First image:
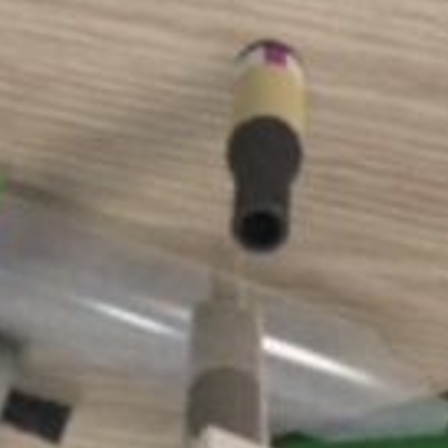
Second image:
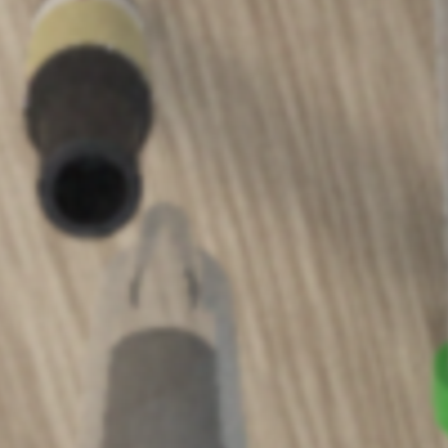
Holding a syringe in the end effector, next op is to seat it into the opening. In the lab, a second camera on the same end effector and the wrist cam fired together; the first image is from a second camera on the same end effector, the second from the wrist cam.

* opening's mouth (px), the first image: (260, 229)
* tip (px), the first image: (225, 258)
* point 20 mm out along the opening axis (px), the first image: (257, 293)
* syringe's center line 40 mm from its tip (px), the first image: (225, 396)
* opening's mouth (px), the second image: (90, 190)
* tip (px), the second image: (165, 226)
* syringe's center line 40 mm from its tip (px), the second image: (162, 394)
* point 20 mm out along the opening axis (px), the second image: (91, 266)
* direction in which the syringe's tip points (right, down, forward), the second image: [0.00, -0.19, 0.98]
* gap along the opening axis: 1.4 mm
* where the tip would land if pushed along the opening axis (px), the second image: (164, 221)
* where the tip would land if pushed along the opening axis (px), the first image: (225, 253)
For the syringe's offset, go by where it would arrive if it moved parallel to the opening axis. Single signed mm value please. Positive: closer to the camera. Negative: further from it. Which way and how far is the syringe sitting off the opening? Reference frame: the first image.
-4.8
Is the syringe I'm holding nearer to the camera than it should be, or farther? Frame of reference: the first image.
It's farther than it should be.
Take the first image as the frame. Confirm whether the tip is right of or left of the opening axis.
left
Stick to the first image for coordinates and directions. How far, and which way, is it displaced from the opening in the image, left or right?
5.2 mm left
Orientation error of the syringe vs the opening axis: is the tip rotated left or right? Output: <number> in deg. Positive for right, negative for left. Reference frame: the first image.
-2.5
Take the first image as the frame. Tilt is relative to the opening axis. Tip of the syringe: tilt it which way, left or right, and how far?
2.5° to the right
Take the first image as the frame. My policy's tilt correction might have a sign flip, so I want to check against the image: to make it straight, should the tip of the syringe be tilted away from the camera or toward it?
The tip should be tilted toward the camera.
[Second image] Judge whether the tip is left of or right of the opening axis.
right
